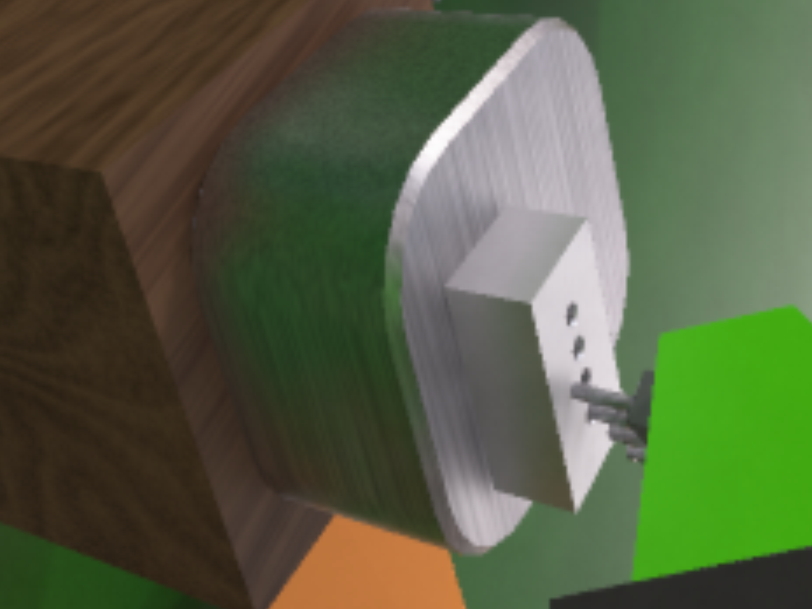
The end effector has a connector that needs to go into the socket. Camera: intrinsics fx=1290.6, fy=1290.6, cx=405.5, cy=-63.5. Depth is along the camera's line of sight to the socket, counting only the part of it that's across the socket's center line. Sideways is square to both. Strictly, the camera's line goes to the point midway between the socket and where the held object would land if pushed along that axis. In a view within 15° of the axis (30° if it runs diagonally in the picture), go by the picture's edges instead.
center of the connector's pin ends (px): [603, 421]
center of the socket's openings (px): [582, 364]
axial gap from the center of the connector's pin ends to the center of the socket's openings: 1 mm
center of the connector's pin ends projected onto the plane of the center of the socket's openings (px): [590, 418]
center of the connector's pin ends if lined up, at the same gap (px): [595, 367]
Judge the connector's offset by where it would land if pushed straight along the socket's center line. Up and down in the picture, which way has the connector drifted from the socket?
Down
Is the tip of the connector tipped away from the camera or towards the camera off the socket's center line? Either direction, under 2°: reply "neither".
away
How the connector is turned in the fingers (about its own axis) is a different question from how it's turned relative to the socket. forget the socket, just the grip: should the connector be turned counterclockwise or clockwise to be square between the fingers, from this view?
clockwise
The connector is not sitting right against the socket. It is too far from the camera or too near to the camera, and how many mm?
Too far from the camera, by 4 mm.
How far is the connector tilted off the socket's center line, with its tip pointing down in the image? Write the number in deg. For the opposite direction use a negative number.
-1
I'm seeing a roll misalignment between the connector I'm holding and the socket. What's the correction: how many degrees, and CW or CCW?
22° CW
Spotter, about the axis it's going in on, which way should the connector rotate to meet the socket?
Clockwise
